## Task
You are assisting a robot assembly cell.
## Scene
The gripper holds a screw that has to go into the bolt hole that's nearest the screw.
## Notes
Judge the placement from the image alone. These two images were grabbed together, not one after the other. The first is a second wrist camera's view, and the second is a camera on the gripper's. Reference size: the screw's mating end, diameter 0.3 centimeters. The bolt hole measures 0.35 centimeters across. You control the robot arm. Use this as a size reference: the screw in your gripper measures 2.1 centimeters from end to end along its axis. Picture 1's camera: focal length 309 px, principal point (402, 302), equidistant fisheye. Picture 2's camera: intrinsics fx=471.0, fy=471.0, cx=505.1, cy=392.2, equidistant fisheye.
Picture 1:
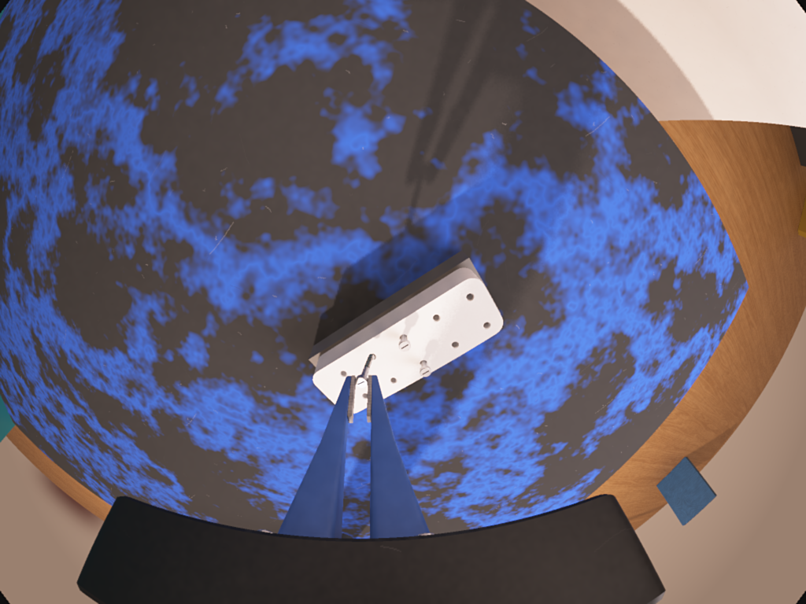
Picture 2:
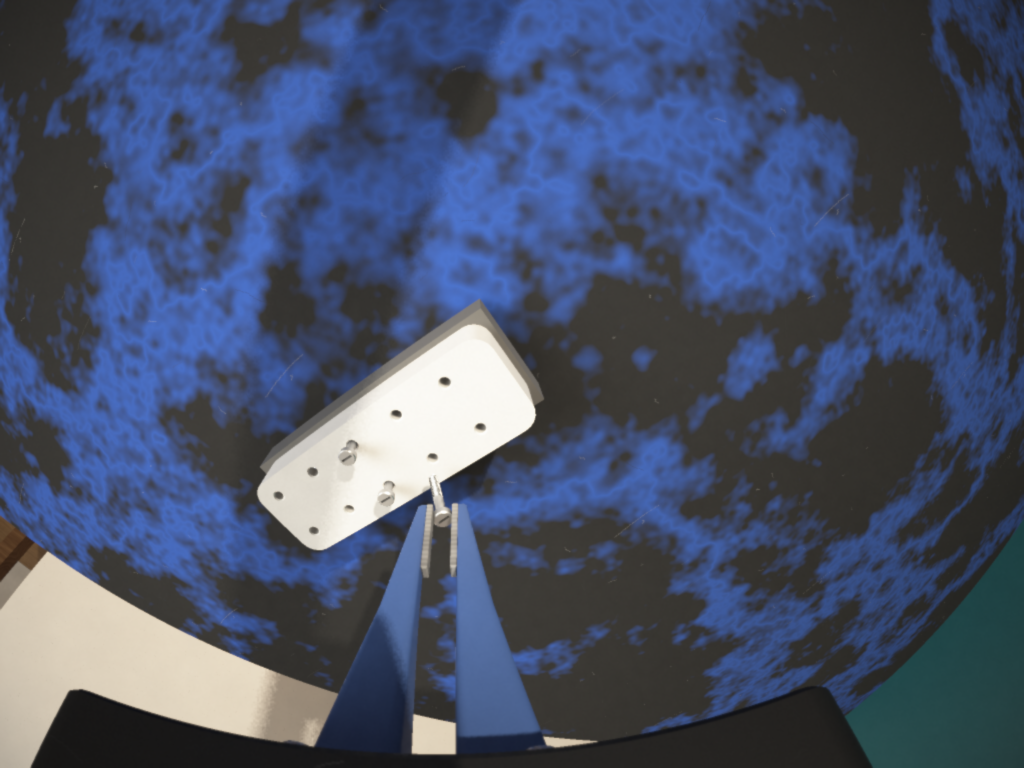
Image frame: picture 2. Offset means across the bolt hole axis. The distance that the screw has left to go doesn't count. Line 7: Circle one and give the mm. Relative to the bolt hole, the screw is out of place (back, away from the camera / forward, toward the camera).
Back, away from the camera, 3.9 mm

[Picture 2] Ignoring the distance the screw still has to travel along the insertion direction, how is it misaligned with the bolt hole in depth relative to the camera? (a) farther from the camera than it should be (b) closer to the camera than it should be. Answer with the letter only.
a

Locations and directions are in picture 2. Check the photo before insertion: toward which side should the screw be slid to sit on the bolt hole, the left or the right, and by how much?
The left, 0.8 mm

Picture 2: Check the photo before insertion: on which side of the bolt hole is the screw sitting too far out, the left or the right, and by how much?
The right, 0.8 mm

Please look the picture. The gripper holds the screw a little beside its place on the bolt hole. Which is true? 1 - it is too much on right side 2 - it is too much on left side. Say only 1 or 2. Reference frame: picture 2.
1

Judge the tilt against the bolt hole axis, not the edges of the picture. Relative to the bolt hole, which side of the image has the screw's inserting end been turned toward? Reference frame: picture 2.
Left

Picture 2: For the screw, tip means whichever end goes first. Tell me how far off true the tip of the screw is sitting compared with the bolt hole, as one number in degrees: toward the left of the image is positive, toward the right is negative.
11.0°
